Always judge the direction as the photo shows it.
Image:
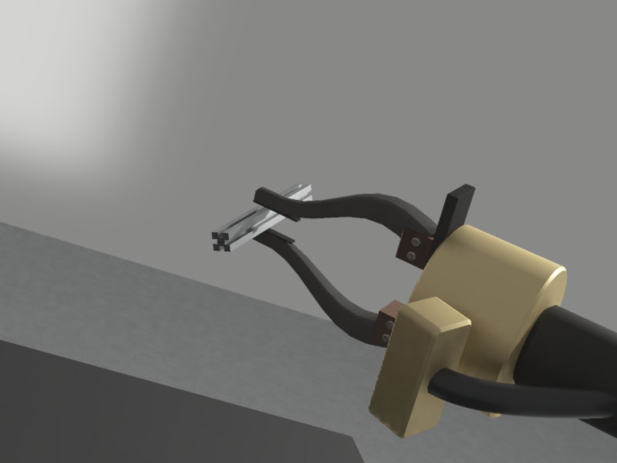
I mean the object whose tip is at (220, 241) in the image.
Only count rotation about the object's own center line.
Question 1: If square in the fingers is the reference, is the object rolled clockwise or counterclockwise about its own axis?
counterclockwise
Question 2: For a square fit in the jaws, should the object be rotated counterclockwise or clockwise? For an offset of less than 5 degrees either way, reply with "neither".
clockwise
